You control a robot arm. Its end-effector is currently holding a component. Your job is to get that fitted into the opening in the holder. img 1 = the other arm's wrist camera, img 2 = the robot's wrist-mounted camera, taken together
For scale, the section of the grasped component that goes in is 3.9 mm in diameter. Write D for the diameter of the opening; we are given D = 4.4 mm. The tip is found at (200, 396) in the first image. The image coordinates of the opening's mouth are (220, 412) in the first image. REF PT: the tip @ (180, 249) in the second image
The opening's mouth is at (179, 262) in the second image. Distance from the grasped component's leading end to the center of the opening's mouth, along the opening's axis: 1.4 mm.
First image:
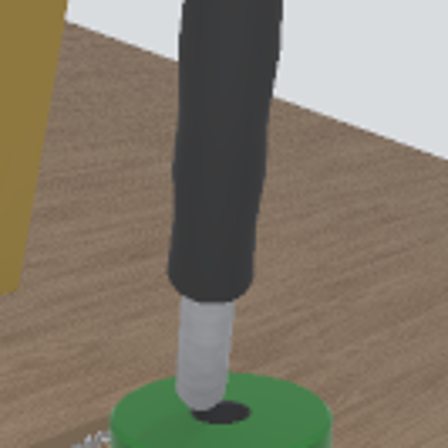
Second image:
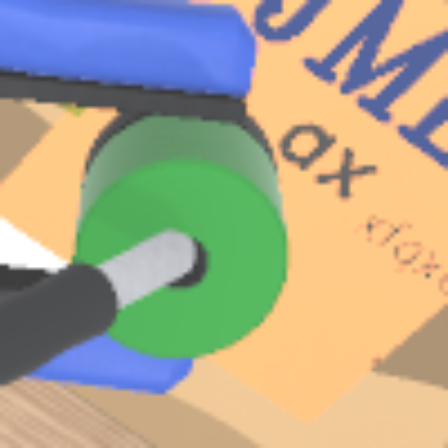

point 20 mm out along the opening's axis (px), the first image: (218, 152)
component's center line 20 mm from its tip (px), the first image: (215, 213)
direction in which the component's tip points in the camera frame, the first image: [-0.08, 0.50, 0.86]
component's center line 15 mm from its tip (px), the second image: (79, 302)
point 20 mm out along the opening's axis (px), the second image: (180, 348)
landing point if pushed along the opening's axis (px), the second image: (180, 244)
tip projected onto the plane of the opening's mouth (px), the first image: (200, 413)
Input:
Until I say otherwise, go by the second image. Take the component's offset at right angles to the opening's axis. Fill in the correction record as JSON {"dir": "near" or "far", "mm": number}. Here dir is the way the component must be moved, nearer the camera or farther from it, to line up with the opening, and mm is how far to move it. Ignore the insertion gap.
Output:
{"dir": "far", "mm": 1.6}
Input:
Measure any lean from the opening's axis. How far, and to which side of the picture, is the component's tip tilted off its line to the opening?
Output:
31° to the right
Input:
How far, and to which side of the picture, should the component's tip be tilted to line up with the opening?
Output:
31° to the left
